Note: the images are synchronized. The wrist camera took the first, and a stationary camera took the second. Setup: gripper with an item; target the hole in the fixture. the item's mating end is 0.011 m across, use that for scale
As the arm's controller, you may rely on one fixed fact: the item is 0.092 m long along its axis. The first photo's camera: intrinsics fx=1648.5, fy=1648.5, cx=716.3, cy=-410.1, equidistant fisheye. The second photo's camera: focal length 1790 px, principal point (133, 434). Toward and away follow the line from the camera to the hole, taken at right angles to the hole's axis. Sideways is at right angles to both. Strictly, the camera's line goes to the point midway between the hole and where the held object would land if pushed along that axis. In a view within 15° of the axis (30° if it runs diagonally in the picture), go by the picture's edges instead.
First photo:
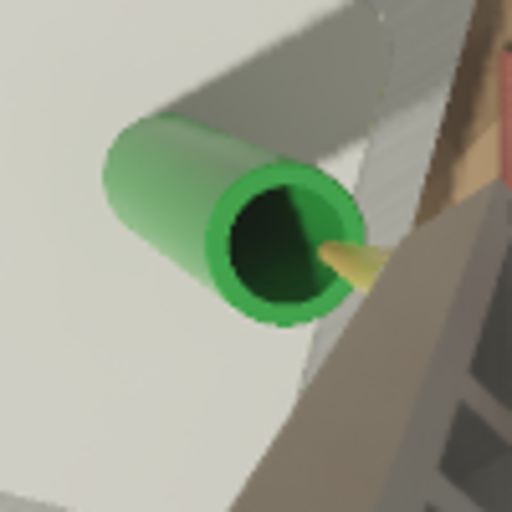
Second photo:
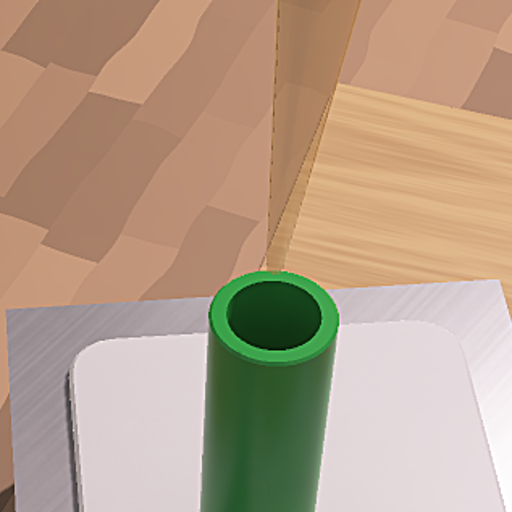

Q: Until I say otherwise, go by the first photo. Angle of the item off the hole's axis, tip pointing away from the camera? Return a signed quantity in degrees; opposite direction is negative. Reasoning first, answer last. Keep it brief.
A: Tip at (329, 251)
10 mm back along its center line: (359, 264)
If it were straight, that would be at (363, 268)
The difference has a component of 5.5 px toward the camera
At about 9.93 px/mm, that's 5.5 / 9.93 = 0.6 mm
Its rear end leans asin(0.6 / 10) = 3° that way, so its tip points away from the camera
So: +3
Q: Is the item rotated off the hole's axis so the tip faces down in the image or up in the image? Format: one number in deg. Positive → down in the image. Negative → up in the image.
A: +1
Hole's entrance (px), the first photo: (288, 245)
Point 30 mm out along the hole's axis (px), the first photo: (387, 297)
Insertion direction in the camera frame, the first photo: [-0.53, 0.20, 0.83]
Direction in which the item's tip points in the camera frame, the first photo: [-0.49, 0.24, 0.84]
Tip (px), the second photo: (274, 268)
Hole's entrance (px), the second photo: (274, 315)
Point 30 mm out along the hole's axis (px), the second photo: (288, 150)
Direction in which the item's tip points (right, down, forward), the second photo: [-0.05, 0.61, 0.79]
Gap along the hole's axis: 10.6 mm
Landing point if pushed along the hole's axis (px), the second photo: (269, 322)
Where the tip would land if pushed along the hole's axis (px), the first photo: (297, 235)
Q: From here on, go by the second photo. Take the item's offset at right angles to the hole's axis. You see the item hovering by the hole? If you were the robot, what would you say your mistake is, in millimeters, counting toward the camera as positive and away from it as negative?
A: +1.4 mm
